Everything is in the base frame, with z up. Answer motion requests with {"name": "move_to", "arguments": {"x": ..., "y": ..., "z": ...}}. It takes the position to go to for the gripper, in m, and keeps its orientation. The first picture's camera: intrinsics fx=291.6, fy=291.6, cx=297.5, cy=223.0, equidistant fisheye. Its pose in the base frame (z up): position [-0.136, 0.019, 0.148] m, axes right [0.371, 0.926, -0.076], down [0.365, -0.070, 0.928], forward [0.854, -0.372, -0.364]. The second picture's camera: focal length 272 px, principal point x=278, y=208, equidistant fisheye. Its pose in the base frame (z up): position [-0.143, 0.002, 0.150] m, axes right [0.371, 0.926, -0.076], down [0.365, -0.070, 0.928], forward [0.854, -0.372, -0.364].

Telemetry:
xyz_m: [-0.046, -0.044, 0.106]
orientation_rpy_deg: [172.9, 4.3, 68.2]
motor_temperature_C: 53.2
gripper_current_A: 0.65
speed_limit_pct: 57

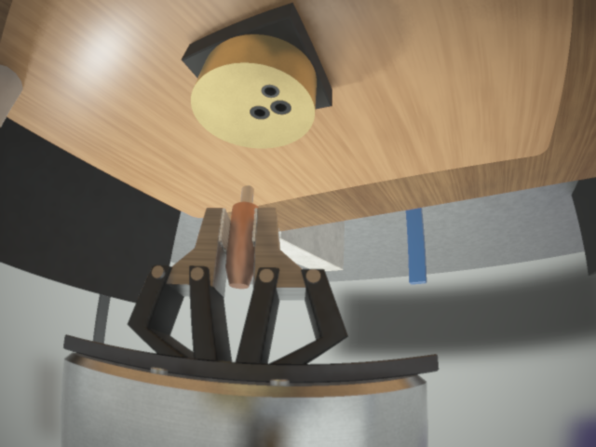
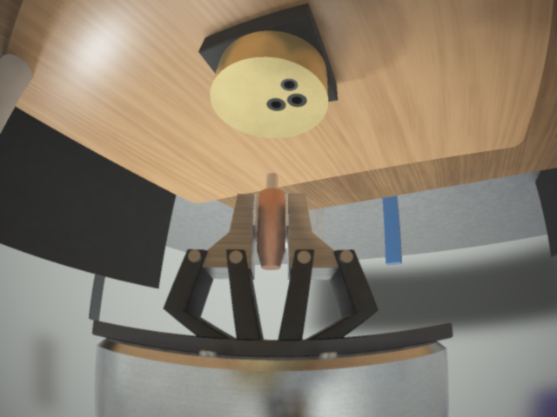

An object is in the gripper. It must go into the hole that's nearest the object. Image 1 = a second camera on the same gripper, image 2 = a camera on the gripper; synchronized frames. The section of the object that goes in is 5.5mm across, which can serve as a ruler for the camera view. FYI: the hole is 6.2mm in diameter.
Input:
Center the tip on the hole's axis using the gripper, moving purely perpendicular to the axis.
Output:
{"name": "move_to", "arguments": {"x": -0.044, "y": -0.047, "z": 0.106}}
